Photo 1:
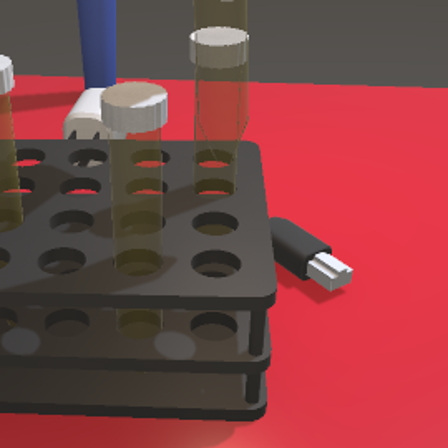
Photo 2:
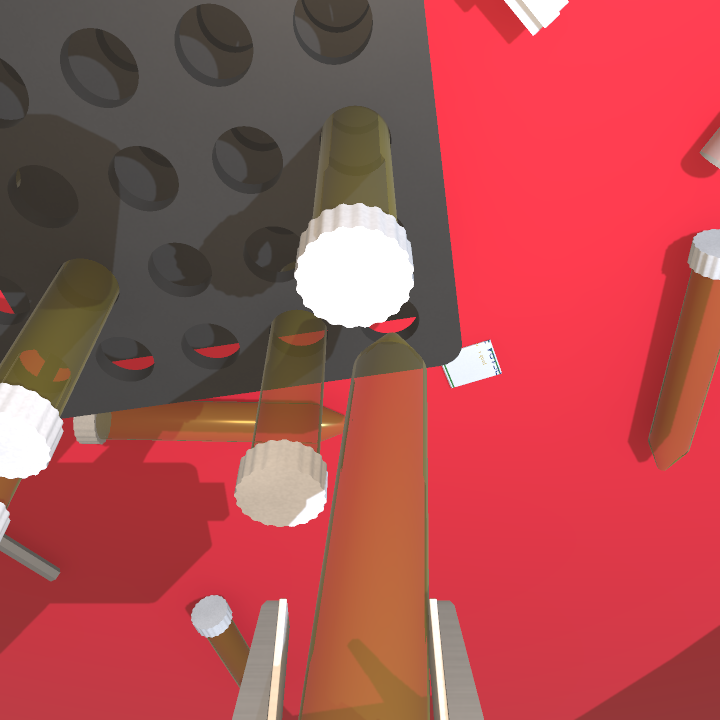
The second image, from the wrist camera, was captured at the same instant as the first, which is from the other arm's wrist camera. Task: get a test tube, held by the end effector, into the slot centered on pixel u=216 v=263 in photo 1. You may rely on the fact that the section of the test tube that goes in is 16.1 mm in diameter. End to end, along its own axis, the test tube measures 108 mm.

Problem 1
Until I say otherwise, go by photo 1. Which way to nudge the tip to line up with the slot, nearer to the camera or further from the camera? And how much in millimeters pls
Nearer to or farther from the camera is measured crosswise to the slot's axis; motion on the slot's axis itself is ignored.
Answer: 15.4 mm nearer
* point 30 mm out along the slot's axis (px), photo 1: (218, 183)
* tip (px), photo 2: (392, 339)
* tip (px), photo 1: (224, 163)

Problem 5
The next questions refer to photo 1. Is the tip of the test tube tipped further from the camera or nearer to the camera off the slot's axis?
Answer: nearer

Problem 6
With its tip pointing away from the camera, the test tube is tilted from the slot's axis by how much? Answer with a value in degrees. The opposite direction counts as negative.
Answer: -7

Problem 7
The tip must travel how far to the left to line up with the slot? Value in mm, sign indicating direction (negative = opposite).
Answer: 1.4

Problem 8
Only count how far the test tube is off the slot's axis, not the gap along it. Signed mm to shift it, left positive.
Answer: 1.4 mm
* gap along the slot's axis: 29.1 mm
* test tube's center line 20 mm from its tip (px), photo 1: (222, 104)

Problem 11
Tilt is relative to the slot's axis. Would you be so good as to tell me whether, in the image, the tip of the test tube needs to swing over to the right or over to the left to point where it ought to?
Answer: It needs to swing 3° over to the left.

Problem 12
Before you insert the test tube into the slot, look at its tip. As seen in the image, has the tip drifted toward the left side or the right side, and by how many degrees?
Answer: The right side, 3 degrees
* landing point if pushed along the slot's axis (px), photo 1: (221, 239)
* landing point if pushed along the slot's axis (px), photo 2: (388, 273)
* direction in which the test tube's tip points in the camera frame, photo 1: [0.08, 0.90, 0.44]
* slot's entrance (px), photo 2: (389, 320)

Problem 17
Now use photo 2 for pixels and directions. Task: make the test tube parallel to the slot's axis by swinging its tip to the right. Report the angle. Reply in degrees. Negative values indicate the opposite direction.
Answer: -4
